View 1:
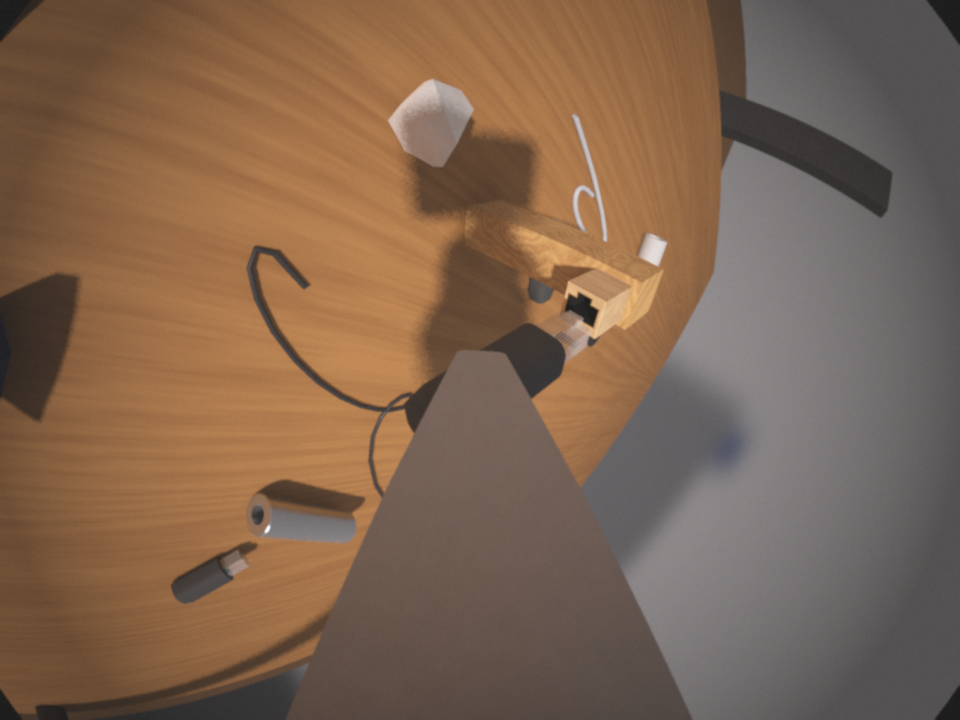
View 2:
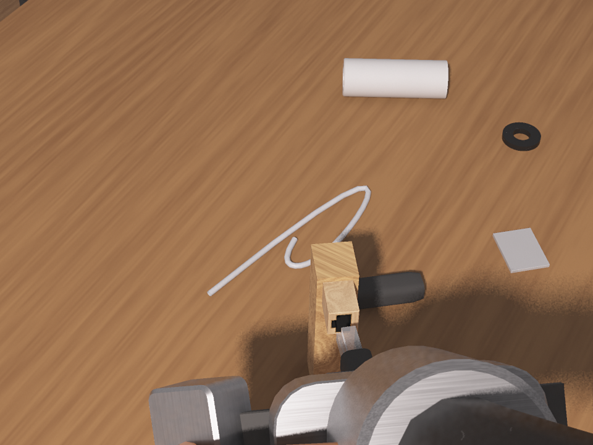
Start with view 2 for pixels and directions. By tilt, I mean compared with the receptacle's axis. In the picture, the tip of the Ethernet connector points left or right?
left
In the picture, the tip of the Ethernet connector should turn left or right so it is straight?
right
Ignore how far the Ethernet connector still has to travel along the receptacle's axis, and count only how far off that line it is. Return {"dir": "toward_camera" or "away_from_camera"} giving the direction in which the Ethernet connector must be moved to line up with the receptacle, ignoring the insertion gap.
{"dir": "away_from_camera"}
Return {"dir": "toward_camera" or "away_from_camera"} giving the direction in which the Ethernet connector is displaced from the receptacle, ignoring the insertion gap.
{"dir": "toward_camera"}
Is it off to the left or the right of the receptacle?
right
